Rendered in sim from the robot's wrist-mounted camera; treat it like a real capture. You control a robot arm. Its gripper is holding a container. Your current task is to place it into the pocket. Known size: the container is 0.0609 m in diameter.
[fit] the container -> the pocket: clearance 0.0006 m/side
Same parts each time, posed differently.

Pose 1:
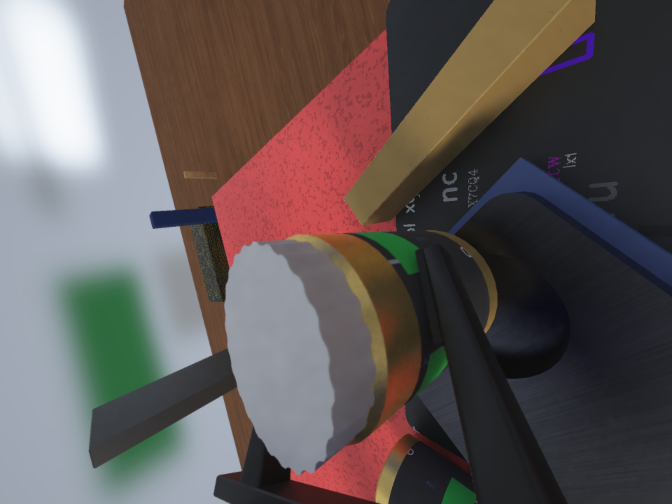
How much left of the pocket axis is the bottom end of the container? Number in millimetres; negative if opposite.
23.3
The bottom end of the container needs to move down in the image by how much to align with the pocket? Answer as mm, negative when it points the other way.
9.2
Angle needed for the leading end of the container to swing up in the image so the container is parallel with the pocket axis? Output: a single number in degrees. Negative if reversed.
6
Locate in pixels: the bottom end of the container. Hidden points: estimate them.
(431, 289)
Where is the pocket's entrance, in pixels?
(482, 315)

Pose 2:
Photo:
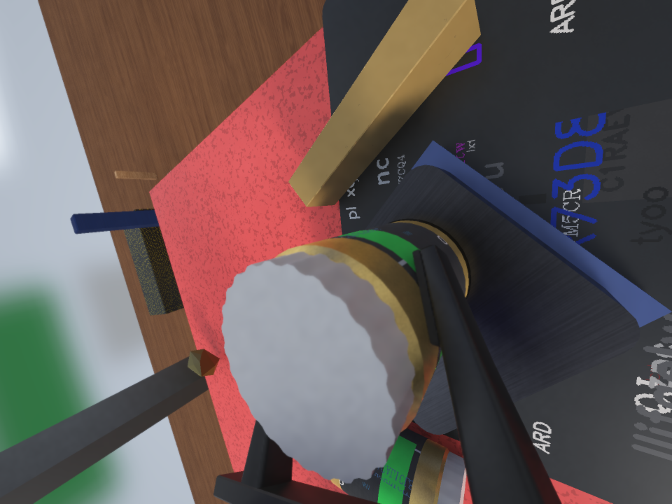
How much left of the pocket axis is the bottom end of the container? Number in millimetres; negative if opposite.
0.0
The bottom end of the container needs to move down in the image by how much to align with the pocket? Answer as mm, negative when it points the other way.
0.0
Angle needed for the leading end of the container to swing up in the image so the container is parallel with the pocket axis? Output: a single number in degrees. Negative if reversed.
0
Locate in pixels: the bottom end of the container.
(407, 275)
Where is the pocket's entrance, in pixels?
(408, 274)

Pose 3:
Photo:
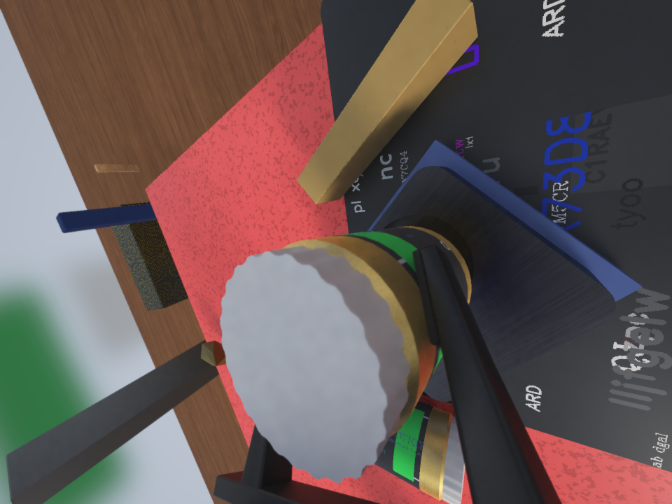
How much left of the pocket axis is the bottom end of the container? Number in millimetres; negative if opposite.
-1.9
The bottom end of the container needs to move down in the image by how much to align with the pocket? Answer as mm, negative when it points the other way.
-2.4
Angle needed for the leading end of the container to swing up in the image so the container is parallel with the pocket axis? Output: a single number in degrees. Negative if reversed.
7
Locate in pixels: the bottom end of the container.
(410, 281)
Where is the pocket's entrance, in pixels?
(417, 264)

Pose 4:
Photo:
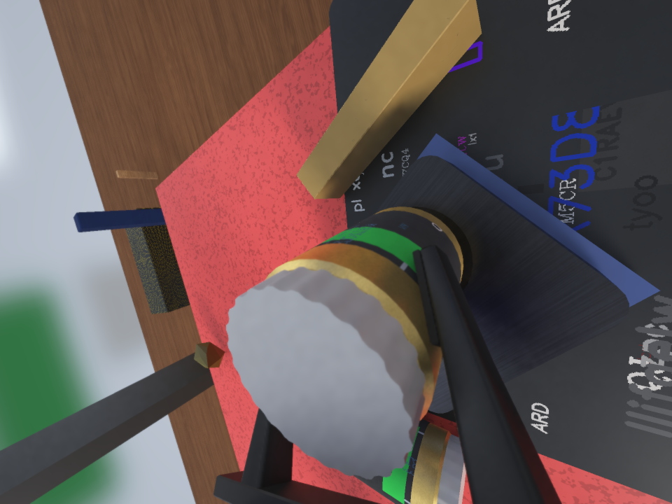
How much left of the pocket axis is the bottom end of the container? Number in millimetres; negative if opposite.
2.5
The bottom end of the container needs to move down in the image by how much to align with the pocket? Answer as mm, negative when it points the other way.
1.9
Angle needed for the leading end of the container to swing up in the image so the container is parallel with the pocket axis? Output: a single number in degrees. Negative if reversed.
-8
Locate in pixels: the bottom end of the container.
(403, 260)
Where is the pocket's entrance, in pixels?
(413, 259)

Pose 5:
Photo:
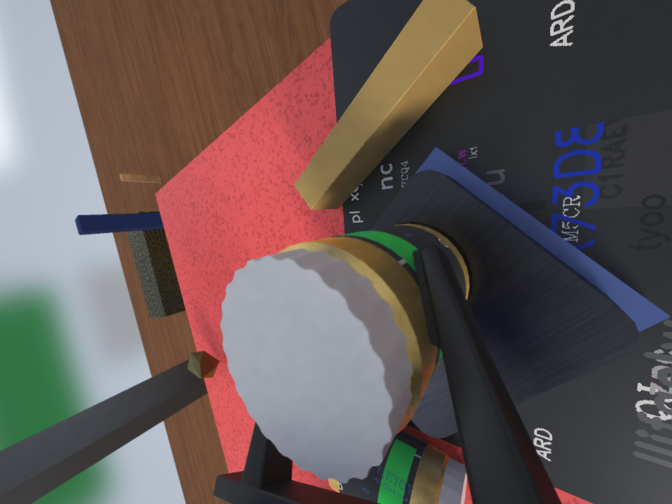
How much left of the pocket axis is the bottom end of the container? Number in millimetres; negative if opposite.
-0.1
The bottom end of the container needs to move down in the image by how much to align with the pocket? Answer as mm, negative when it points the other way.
0.1
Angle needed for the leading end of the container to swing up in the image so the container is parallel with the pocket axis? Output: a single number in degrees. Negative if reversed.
0
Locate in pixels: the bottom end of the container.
(408, 278)
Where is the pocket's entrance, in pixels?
(411, 276)

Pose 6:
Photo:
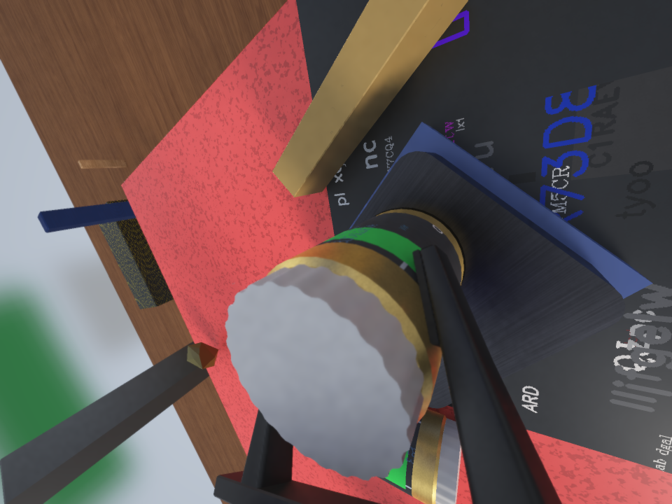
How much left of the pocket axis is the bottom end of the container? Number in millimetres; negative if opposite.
0.0
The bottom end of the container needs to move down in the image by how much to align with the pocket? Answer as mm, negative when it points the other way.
0.2
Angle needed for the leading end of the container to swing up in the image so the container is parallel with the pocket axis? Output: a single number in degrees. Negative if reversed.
0
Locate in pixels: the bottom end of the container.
(403, 262)
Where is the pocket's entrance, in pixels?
(403, 262)

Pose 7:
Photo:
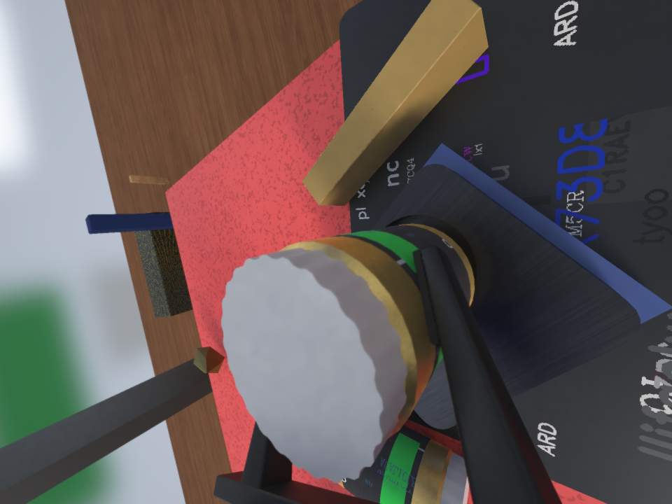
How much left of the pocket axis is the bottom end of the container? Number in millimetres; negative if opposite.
-1.7
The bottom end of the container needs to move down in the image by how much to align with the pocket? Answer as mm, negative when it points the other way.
-3.6
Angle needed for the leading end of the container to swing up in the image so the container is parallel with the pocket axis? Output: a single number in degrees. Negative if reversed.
-1
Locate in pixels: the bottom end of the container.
(412, 279)
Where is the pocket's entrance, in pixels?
(416, 268)

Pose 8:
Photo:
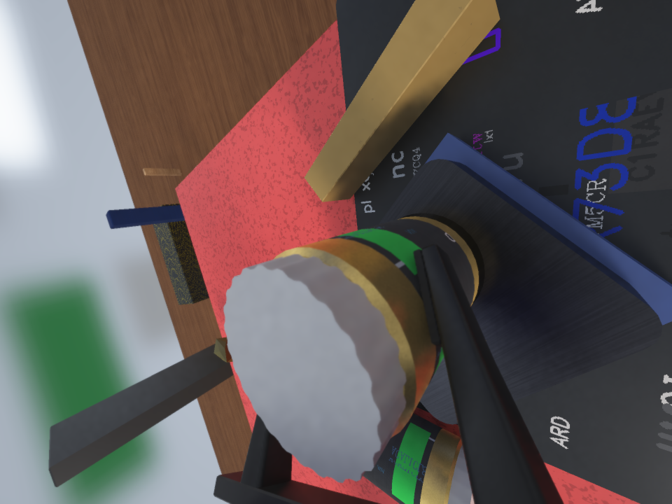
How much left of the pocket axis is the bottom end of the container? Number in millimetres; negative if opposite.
0.2
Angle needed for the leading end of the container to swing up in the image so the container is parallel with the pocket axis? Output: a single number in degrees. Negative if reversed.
0
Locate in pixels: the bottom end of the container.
(416, 272)
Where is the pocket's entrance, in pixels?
(422, 267)
